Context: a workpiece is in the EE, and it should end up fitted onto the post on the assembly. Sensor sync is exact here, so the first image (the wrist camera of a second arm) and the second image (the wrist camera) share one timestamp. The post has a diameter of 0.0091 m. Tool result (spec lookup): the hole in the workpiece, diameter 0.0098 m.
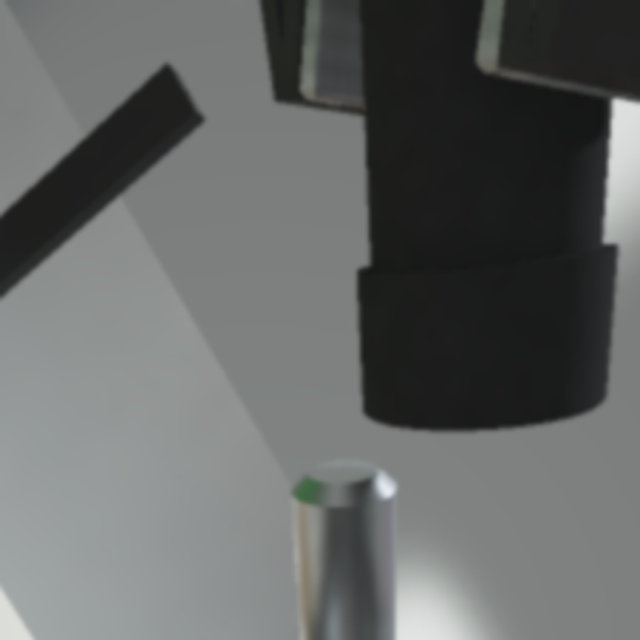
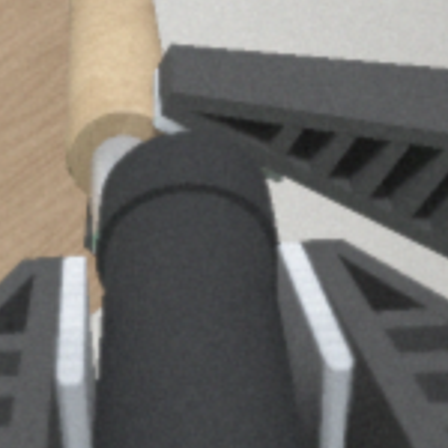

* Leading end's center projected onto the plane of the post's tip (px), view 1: (477, 464)
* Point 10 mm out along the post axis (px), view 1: (338, 349)
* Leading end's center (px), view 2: (184, 205)
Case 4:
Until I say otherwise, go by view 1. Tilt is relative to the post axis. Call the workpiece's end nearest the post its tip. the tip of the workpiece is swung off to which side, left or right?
right
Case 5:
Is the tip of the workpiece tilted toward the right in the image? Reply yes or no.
yes
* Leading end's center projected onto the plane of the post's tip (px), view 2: (180, 181)
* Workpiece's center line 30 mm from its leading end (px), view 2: (193, 392)
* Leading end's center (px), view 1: (480, 404)
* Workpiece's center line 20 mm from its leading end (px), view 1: (485, 114)
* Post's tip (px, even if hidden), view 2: (129, 249)
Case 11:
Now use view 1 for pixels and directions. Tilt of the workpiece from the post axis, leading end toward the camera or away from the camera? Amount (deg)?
Toward, 3°
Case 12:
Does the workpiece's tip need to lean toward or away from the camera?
It needs to lean away from the camera.
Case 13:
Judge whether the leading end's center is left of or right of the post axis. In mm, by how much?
Right, 11.3 mm
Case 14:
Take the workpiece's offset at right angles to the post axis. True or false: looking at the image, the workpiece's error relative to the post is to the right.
True
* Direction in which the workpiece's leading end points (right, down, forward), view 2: [0.07, -0.60, 0.80]
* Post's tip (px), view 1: (342, 471)
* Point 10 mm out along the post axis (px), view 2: (133, 301)
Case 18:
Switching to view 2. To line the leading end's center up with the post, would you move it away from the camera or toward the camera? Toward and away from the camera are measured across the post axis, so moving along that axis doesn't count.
Away
